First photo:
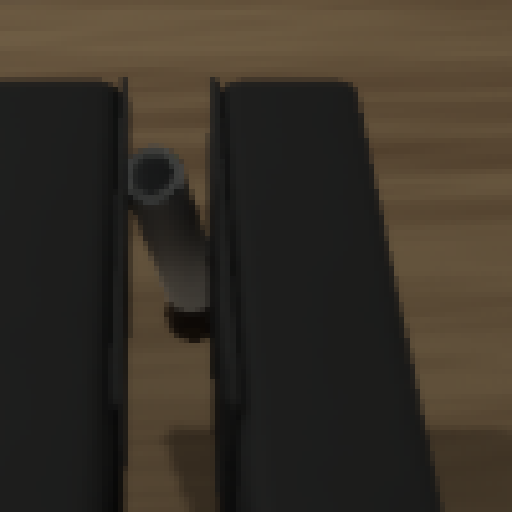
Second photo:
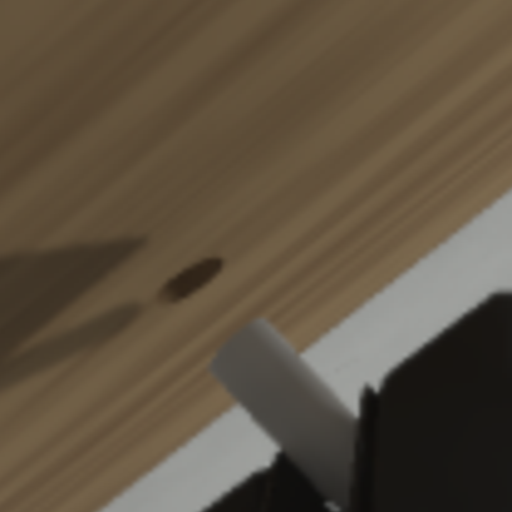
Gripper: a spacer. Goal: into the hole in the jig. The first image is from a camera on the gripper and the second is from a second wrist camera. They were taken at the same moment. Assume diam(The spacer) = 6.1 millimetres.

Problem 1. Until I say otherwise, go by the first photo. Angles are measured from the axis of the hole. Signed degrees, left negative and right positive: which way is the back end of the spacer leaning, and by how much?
-9°
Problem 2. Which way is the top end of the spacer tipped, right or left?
It's tipped left.
